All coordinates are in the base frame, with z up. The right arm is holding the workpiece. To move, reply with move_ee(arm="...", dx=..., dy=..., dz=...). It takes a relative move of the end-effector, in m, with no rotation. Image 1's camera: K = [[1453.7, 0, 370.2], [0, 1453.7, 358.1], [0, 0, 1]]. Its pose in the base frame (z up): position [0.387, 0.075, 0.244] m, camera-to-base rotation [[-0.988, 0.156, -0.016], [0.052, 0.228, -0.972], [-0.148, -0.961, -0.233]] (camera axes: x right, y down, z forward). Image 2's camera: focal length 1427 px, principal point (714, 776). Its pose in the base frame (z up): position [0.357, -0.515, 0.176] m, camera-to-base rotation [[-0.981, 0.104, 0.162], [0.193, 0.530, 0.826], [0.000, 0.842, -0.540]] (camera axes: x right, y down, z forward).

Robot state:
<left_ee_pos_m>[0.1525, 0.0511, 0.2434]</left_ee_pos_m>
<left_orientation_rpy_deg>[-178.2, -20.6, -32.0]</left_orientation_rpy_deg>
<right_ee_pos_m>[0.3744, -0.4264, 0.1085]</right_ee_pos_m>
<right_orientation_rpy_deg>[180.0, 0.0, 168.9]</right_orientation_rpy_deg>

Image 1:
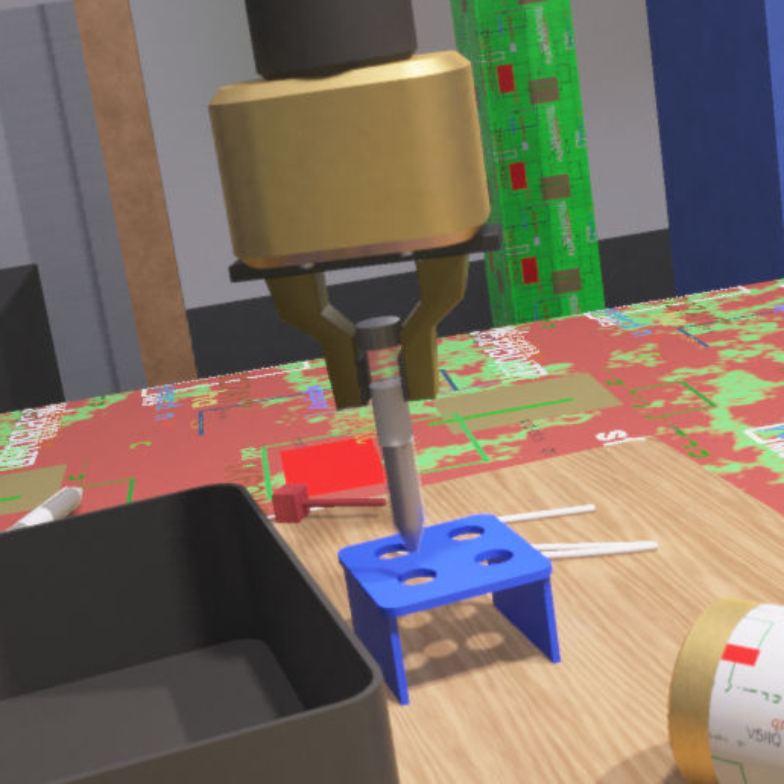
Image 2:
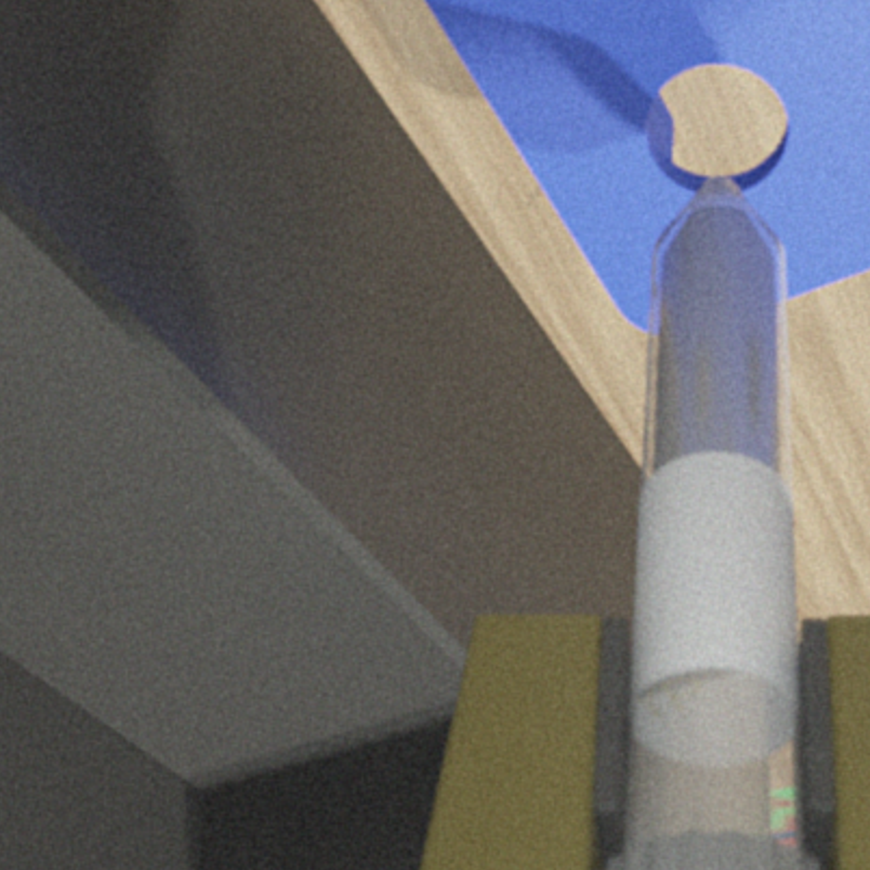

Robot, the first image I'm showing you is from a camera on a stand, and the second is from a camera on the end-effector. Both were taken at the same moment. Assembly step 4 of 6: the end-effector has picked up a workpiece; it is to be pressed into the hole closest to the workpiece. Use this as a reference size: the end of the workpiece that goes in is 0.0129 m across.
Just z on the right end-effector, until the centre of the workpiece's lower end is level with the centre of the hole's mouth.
move_ee(arm="right", dx=0.0000, dy=0.0000, dz=-0.0095)
